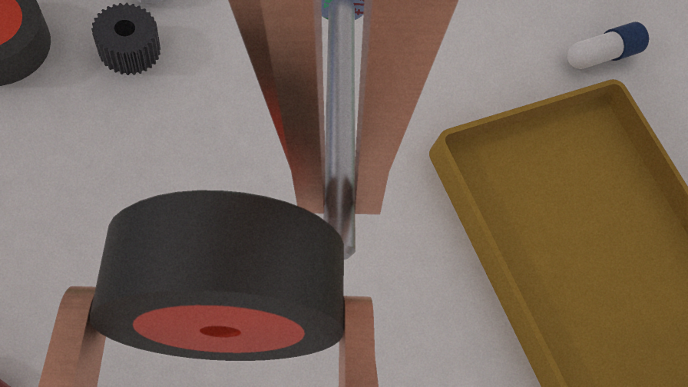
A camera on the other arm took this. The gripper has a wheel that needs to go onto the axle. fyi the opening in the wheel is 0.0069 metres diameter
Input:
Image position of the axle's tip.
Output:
(338, 256)
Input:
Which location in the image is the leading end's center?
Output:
(229, 242)
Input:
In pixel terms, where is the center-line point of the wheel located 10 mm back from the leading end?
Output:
(224, 296)
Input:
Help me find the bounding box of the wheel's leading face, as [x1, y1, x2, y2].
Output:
[109, 187, 344, 282]
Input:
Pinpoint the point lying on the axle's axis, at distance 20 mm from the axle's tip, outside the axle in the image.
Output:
(337, 361)
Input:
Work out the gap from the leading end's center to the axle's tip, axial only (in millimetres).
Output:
0.8
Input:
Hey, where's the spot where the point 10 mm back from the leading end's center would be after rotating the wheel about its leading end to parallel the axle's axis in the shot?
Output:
(224, 296)
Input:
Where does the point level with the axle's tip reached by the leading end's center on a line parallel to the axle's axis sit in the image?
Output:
(230, 238)
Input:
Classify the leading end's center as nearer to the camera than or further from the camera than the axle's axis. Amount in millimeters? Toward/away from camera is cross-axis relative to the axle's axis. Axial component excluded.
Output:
5.7 mm nearer
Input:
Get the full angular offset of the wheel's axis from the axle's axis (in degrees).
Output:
0
